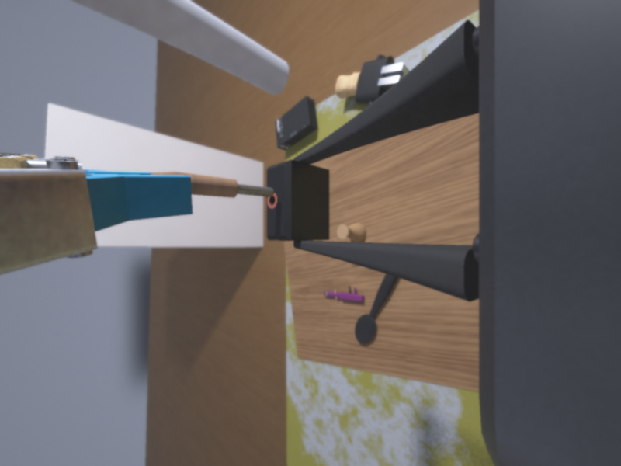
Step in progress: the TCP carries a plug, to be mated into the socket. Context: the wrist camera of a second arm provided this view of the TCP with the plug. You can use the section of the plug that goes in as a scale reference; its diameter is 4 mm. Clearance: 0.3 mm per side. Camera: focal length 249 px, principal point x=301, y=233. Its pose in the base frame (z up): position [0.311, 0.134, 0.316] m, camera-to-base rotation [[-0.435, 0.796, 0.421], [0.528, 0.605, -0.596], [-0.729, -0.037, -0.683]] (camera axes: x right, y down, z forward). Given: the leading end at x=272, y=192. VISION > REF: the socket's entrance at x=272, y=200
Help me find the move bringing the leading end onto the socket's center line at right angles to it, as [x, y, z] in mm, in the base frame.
[5.2, -2.6, -0.1]
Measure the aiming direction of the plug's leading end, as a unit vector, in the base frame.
[-0.07, -0.01, -1.00]
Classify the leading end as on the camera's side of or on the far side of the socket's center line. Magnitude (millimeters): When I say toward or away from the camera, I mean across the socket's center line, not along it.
5 mm to the camera's side
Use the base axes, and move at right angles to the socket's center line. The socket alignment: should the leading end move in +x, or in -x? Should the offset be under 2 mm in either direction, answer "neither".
+x
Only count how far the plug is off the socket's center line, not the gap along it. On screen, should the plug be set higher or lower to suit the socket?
lower
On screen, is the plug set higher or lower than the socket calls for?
higher
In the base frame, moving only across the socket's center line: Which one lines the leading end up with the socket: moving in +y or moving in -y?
-y
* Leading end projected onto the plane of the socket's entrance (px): x=279, y=193
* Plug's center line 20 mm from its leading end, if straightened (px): x=229, y=186
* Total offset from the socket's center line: 6 mm
